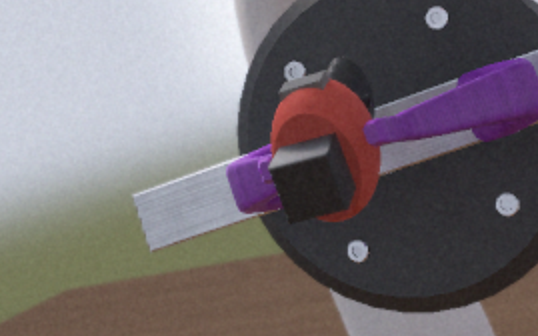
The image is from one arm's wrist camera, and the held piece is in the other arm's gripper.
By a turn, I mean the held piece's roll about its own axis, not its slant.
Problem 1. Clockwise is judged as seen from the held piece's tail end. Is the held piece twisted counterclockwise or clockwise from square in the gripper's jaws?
counterclockwise
